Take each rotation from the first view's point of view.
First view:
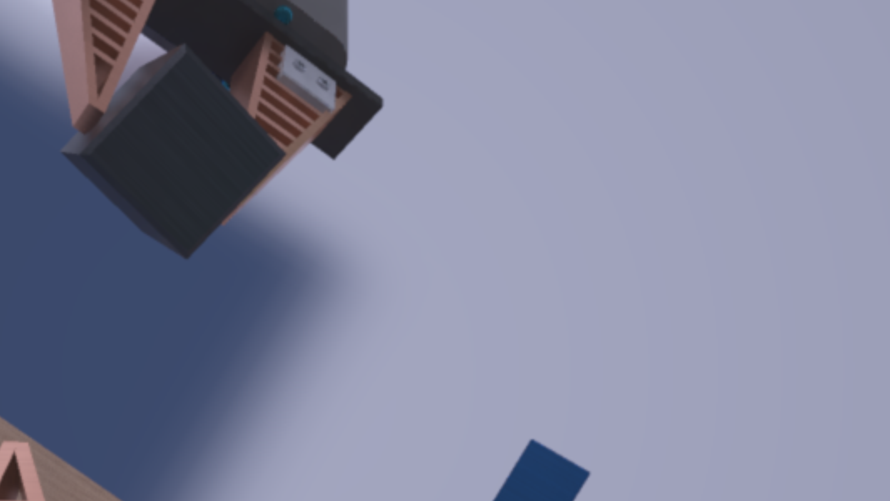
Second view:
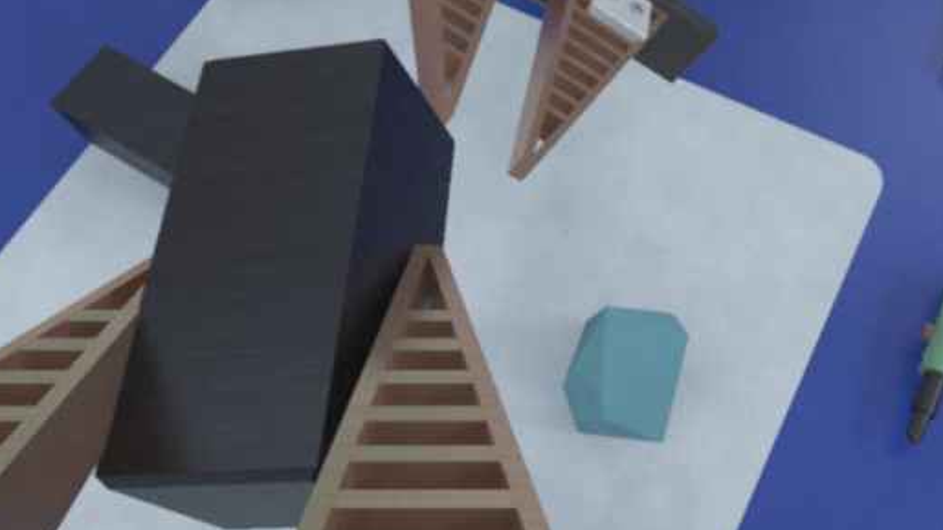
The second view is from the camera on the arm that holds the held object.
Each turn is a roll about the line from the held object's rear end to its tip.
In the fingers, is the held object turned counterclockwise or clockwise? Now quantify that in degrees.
Clockwise, 12°
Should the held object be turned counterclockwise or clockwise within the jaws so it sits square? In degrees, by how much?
Counterclockwise, 12°
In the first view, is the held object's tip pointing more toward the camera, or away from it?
Toward
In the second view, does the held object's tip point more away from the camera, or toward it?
Away
